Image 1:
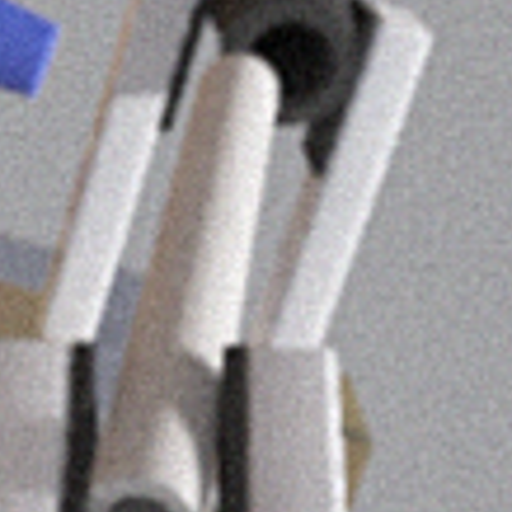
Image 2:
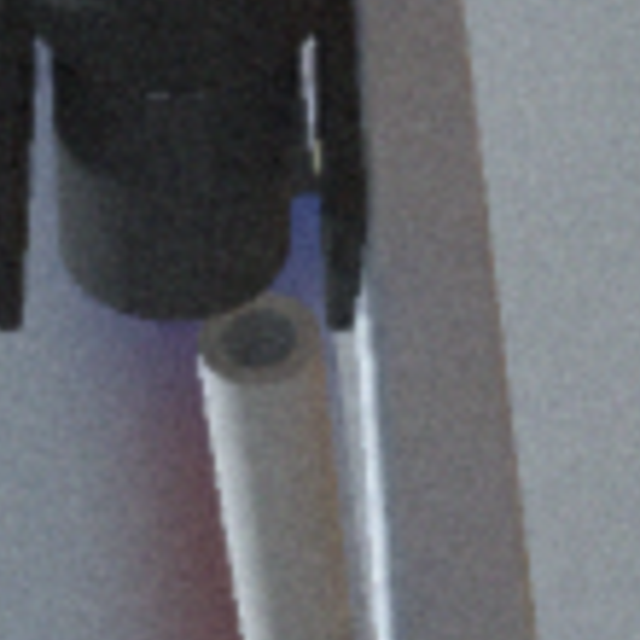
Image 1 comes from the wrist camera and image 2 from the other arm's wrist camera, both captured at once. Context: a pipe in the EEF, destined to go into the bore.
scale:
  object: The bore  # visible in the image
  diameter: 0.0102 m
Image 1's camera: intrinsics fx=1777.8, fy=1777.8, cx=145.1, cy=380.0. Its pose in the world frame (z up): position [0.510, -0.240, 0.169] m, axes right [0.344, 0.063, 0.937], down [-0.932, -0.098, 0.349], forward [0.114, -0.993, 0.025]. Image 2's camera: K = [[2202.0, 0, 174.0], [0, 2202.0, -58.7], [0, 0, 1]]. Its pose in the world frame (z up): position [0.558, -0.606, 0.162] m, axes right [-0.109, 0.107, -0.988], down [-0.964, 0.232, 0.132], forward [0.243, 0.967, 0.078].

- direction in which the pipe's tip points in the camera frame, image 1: [0.13, -0.52, 0.85]
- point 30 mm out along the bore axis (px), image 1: (301,175)
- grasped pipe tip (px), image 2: (258,338)

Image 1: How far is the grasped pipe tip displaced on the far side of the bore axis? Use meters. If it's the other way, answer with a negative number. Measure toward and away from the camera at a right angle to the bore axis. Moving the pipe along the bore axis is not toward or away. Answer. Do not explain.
-0.0010
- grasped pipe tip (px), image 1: (236,92)
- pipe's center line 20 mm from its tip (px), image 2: (281,508)

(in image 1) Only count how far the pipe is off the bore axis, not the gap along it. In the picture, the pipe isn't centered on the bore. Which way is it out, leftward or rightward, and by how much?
Leftward, 6.3 mm

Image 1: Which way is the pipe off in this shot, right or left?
It's off to the left.

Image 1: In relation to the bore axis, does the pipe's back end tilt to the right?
no

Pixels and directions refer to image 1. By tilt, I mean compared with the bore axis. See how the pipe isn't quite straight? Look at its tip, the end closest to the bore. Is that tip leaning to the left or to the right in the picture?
Right
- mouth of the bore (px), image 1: (287,63)
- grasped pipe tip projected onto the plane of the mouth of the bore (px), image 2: (261,251)
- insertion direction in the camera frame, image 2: [0.00, -0.79, -0.61]
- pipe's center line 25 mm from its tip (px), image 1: (216,182)
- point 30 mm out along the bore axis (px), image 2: (174,500)
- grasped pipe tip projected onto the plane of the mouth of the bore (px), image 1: (234,61)

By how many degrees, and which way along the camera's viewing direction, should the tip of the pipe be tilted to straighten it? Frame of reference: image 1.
2.6° toward the camera
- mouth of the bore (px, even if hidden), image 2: (174,235)

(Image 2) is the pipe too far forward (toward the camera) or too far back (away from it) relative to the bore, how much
too far forward, 1.5 mm
